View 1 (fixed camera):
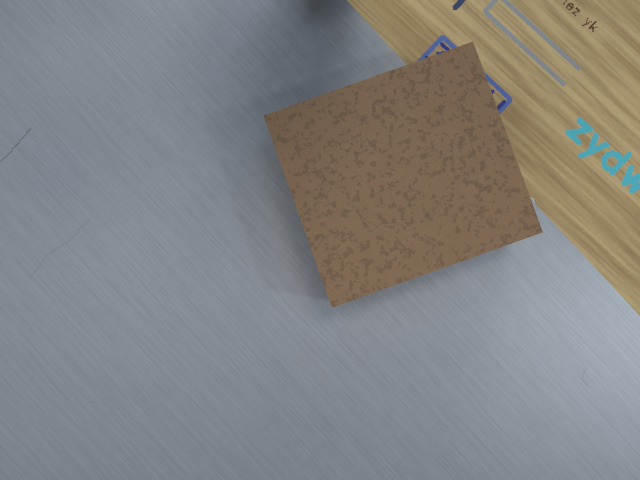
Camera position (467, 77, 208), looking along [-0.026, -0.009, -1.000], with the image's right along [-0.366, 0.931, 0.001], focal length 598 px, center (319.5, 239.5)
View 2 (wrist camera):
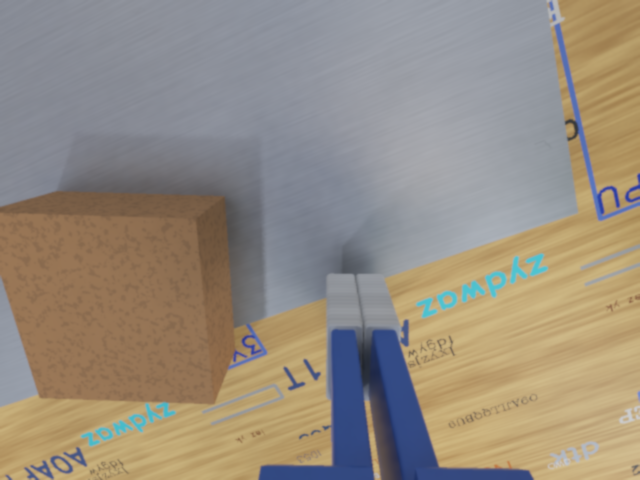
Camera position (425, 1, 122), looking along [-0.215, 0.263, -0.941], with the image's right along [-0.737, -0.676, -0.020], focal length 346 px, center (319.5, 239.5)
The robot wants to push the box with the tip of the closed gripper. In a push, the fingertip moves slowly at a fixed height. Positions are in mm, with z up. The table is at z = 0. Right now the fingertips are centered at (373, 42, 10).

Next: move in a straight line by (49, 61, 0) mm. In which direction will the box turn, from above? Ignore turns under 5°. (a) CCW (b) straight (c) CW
c
